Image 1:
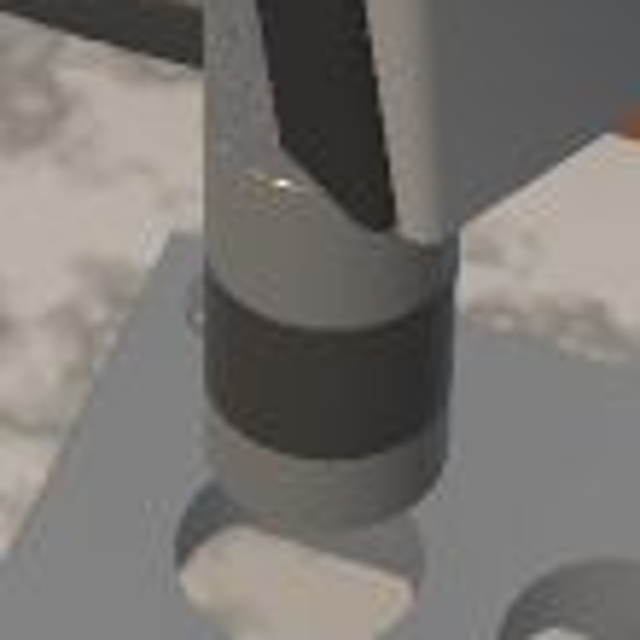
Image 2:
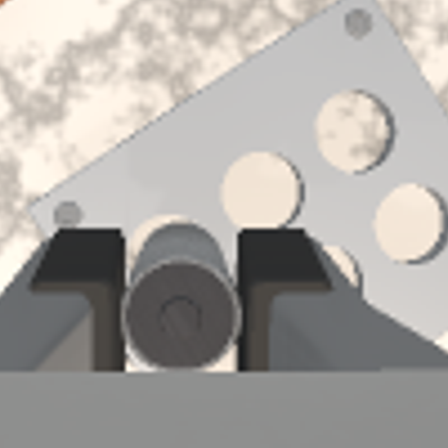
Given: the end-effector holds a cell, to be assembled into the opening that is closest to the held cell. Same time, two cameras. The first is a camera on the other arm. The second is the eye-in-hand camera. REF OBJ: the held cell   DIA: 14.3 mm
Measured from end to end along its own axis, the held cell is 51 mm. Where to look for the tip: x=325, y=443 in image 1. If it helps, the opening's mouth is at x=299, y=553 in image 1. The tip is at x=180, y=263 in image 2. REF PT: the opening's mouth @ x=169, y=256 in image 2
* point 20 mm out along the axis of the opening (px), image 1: x=319, y=339
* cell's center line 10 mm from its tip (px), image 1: x=328, y=326
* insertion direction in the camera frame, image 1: [0.03, 0.66, 0.75]
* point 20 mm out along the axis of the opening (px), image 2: x=176, y=271
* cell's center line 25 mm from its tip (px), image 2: x=180, y=285
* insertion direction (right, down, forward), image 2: [-0.07, -0.14, 0.99]
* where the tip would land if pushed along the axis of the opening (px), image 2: x=176, y=256
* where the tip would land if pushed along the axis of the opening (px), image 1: x=313, y=566

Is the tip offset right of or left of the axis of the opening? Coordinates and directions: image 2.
right

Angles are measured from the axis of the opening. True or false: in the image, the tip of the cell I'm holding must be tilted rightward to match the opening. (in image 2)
False

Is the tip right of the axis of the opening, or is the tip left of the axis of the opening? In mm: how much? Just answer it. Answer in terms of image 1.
1 mm right
